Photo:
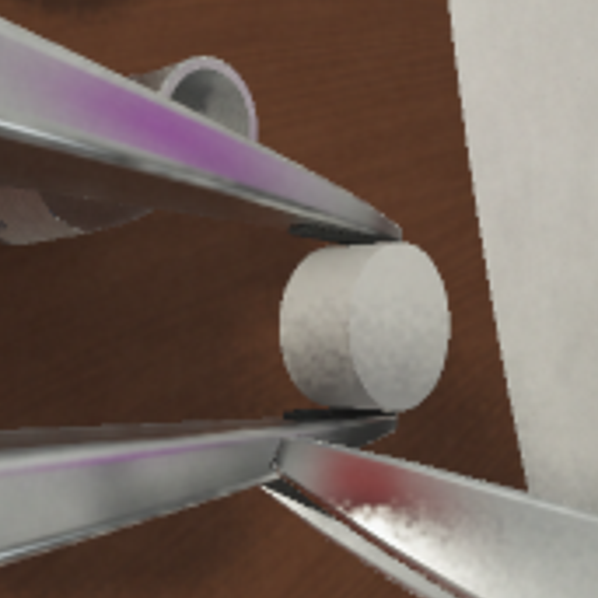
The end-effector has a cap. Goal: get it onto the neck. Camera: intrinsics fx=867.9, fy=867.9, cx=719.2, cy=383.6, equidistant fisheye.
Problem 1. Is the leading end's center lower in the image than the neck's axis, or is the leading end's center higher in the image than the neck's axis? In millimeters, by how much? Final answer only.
Lower, 39 mm
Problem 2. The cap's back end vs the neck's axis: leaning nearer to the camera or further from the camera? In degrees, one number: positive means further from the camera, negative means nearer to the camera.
0
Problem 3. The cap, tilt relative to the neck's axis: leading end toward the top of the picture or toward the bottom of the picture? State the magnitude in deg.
0°
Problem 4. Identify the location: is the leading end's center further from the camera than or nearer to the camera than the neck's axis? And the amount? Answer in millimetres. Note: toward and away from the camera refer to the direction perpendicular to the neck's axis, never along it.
Further, 18 mm
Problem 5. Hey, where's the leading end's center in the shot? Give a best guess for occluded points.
(333, 326)
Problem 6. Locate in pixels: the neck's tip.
(209, 125)
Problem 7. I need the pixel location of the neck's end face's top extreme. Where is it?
(208, 59)
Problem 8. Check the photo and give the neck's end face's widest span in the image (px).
135 px
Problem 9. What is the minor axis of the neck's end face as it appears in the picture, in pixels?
99 px
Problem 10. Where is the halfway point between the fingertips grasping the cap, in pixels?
(391, 329)
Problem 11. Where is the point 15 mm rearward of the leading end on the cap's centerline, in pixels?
(394, 326)
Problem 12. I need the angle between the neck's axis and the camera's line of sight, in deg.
41°
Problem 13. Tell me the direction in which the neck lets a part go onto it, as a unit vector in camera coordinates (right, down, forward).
[-0.96, -0.03, 0.28]
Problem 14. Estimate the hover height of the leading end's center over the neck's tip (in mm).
11 mm
